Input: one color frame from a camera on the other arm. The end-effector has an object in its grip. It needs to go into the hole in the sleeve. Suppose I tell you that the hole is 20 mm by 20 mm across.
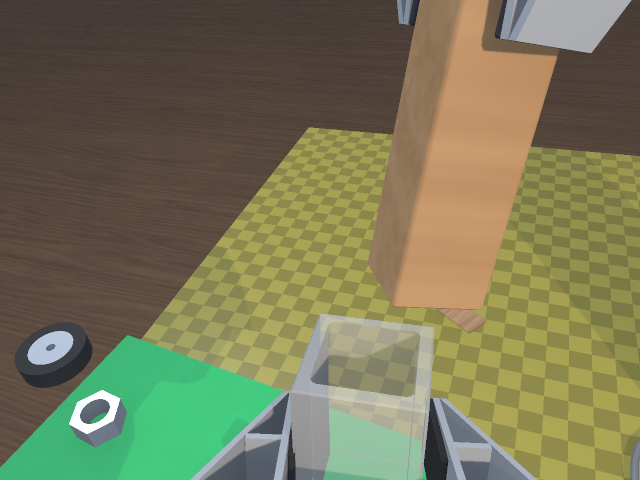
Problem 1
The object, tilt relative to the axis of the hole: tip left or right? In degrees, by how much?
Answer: 8 degrees left
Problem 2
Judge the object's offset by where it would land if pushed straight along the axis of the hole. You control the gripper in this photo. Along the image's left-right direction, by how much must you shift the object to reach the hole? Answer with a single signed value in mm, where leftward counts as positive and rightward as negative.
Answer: +9.8 mm
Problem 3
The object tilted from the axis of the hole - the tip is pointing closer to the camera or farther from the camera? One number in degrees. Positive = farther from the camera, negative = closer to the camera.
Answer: -6
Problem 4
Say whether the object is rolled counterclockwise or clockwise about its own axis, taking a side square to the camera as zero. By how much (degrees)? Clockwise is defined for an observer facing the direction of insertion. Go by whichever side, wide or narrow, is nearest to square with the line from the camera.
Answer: 26 degrees counterclockwise
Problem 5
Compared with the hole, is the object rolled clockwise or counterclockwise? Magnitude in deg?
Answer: 23 degrees counterclockwise
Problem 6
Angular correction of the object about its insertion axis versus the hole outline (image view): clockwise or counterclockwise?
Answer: clockwise
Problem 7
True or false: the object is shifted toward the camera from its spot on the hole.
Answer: False
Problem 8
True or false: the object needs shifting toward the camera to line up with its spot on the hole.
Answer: True
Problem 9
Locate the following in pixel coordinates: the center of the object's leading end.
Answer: [421, 286]
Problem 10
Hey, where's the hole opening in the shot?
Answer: [367, 355]
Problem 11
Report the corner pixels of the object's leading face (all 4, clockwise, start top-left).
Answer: [368, 264], [444, 268], [480, 310], [393, 307]
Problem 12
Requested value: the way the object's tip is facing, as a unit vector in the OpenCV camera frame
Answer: [-0.15, 0.91, 0.38]
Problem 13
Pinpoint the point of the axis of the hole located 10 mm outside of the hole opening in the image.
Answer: [369, 315]
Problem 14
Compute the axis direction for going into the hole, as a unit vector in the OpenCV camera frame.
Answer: [0.01, 0.89, 0.46]
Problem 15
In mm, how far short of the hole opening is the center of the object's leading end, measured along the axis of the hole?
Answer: 12.7 mm
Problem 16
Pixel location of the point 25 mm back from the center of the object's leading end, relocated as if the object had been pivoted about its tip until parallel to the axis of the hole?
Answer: [431, 168]
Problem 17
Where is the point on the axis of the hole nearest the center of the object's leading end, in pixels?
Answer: [369, 303]
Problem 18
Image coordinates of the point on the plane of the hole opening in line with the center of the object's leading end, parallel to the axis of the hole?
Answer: [417, 336]
